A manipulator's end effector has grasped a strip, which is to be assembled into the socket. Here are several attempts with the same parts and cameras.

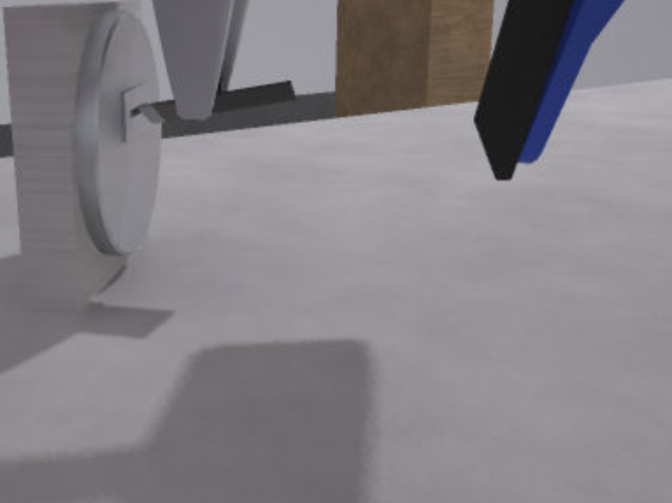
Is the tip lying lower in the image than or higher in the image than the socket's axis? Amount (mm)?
1.2 mm lower

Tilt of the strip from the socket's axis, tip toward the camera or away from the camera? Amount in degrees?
1.3° toward

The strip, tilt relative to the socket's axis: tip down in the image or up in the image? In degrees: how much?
9.4° down

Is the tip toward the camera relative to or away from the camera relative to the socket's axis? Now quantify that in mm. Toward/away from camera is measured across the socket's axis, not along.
6.8 mm toward

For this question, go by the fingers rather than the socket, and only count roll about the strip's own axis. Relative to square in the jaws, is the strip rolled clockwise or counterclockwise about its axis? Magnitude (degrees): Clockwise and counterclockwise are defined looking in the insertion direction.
23.7° clockwise

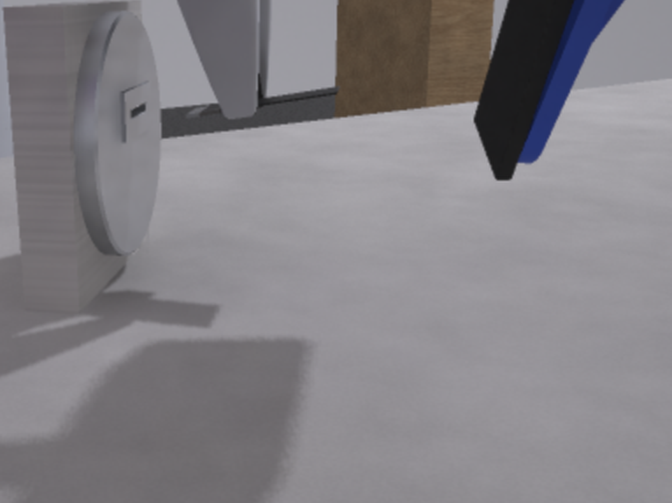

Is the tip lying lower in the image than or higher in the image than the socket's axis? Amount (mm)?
0.6 mm lower

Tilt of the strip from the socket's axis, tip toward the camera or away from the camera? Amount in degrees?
1.1° away

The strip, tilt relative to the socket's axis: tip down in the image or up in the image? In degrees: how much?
9.0° down

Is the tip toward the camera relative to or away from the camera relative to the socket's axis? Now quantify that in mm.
2.0 mm away

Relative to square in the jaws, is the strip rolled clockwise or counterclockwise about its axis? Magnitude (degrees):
0.0°

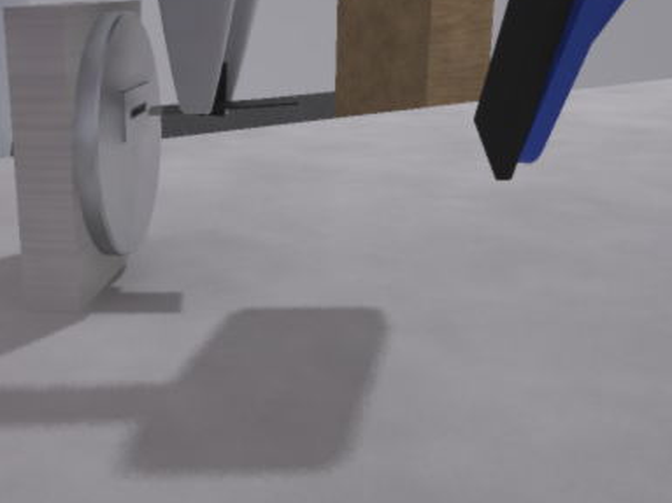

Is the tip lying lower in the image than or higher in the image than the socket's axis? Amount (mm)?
0.0 mm

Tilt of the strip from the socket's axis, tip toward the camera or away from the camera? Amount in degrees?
10.8° toward

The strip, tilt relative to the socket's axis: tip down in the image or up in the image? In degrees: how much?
4.5° down

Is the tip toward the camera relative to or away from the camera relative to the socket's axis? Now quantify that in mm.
0.1 mm away

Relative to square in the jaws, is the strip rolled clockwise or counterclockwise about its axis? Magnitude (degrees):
9.9° counterclockwise

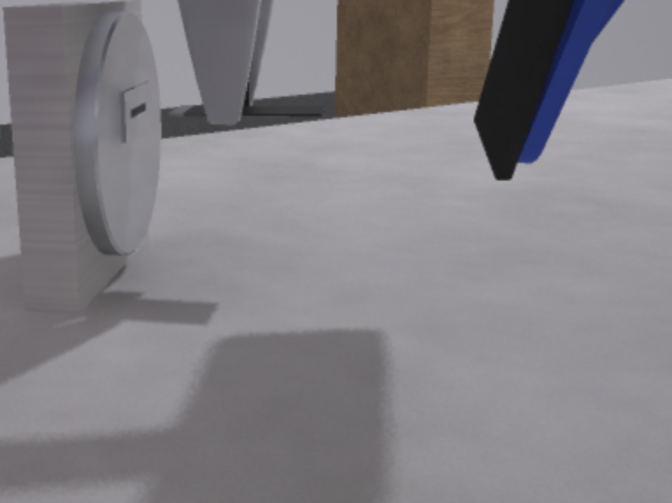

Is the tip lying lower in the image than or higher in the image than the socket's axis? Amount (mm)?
0.1 mm higher

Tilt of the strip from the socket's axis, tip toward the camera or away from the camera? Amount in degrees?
0.0°

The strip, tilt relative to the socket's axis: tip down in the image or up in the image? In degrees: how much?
0.2° down

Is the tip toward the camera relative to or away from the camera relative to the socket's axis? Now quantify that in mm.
0.0 mm

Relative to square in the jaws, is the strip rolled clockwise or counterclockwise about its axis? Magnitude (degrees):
0.0°

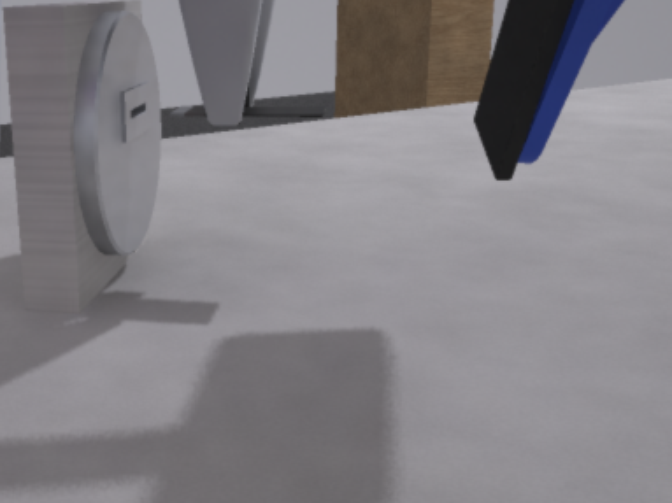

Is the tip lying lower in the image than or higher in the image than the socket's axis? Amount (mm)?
0.0 mm

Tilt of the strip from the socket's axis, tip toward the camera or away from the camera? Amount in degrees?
0.0°

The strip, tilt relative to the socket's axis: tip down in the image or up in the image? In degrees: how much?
0.0°

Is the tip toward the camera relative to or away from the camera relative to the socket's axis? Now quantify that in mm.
0.0 mm

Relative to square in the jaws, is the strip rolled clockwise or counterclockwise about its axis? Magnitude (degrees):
0.0°
